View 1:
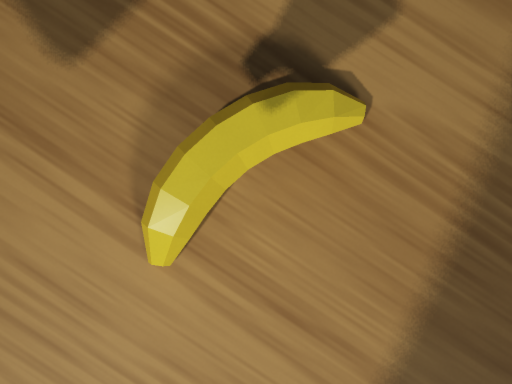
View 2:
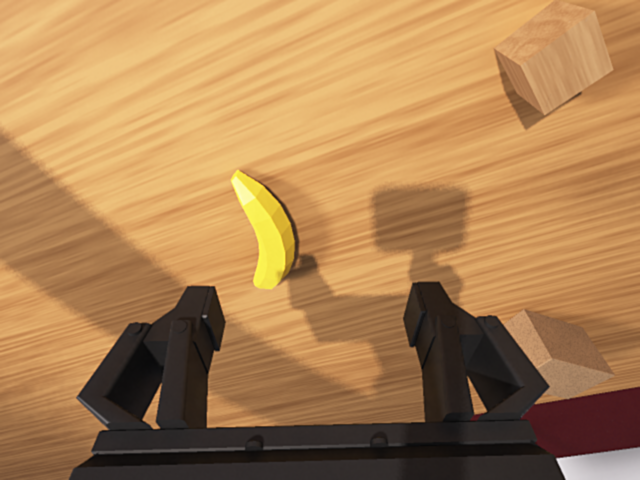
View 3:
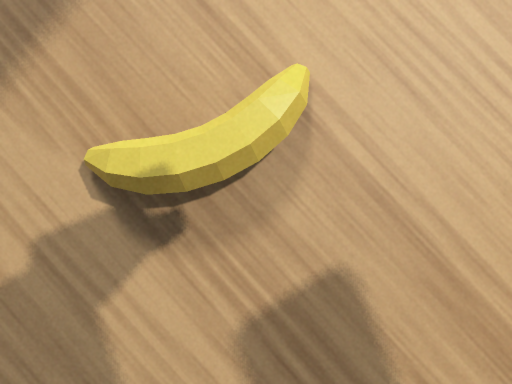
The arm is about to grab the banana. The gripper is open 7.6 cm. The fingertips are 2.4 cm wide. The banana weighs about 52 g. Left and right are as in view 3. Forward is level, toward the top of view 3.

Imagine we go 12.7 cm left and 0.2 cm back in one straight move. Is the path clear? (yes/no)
yes
